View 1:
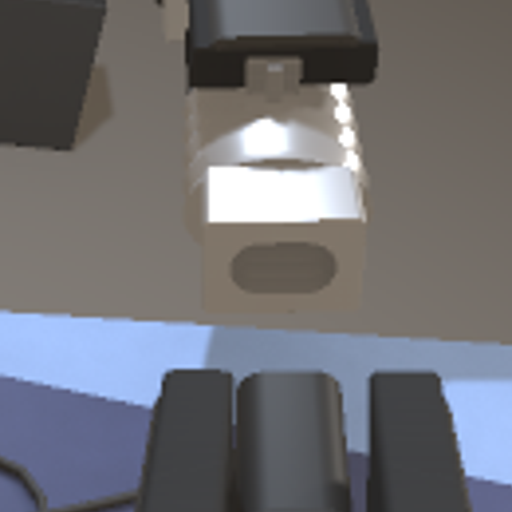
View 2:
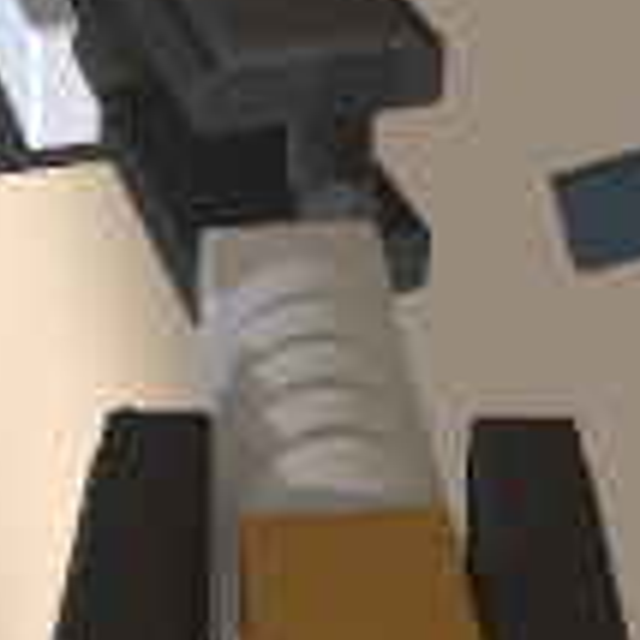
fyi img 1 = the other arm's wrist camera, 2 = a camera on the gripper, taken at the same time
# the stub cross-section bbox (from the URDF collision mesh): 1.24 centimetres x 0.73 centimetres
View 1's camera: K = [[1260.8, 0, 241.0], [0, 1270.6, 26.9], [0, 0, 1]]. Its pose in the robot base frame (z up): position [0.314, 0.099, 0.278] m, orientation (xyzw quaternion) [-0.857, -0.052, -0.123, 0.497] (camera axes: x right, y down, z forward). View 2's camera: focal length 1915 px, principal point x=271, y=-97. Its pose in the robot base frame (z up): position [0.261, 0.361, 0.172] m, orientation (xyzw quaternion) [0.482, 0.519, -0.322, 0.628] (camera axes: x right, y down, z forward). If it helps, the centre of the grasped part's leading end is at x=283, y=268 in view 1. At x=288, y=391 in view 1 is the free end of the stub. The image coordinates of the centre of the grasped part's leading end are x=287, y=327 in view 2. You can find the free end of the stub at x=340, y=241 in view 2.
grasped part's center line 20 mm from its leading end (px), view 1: x=274, y=170
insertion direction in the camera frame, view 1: [0.01, 0.57, -0.82]
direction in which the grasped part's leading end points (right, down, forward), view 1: [0.04, 0.51, -0.86]
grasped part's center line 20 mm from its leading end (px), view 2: x=313, y=467
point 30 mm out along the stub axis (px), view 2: x=358, y=438
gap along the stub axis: 14.6 mm
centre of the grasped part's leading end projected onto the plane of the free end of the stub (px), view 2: x=284, y=239
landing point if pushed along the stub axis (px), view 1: x=288, y=361
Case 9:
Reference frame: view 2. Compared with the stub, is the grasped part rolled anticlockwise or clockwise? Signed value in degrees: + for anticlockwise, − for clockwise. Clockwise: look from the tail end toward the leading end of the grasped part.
2
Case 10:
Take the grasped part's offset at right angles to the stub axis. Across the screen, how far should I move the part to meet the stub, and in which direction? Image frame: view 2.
5.2 mm to the right
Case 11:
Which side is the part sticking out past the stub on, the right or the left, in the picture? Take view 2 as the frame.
left
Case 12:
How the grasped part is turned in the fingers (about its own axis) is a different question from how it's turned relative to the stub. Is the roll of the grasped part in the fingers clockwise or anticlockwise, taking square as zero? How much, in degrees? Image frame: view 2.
0 degrees
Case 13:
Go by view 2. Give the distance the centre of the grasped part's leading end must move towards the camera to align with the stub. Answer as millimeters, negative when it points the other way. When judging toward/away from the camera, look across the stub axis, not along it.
-0.6
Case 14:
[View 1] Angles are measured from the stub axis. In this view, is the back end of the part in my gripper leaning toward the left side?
Yes
